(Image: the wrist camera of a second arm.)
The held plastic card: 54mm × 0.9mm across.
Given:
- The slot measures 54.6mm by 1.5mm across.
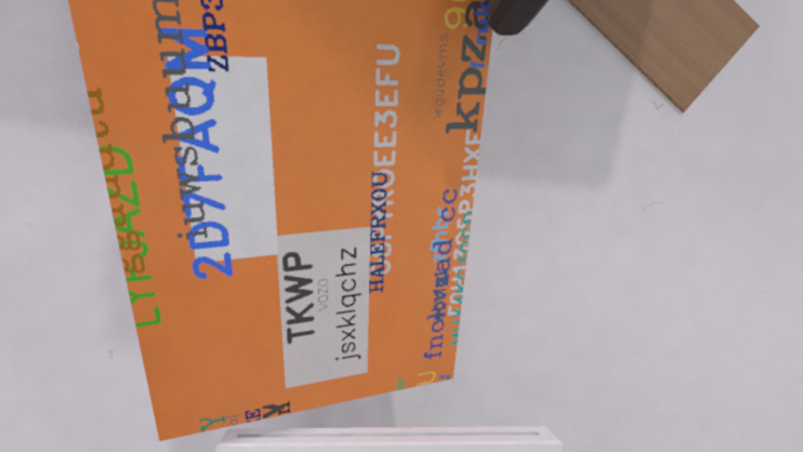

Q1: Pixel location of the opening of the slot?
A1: [387, 434]
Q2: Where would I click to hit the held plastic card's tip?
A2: [320, 406]
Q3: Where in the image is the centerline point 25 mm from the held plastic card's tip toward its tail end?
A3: [316, 277]
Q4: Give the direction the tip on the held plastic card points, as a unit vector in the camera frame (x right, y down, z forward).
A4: [-0.02, 0.90, 0.44]
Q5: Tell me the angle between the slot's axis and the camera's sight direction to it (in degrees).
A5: 66.7
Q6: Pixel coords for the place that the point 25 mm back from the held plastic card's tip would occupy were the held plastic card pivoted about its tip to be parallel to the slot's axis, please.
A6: [316, 267]
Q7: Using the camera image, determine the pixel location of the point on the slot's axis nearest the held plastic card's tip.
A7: [387, 405]
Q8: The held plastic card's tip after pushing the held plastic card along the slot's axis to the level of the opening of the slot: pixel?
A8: [320, 434]
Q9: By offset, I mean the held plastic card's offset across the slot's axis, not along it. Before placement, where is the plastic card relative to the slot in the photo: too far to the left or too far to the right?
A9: It's too far to the left.
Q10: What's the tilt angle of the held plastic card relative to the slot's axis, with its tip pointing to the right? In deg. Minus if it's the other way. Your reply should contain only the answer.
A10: -1.1
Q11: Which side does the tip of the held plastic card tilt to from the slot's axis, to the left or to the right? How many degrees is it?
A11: 1.1° left
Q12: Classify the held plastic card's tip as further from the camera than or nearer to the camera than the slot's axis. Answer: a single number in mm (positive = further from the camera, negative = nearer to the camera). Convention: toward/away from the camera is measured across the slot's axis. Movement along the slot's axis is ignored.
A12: 0
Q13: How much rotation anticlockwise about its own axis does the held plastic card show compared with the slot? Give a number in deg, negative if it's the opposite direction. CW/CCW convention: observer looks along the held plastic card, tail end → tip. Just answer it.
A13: +20.8
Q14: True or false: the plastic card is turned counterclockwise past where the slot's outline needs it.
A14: True
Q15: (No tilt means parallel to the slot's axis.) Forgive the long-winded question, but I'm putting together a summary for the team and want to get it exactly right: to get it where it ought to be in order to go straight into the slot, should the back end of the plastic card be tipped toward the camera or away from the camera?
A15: Away
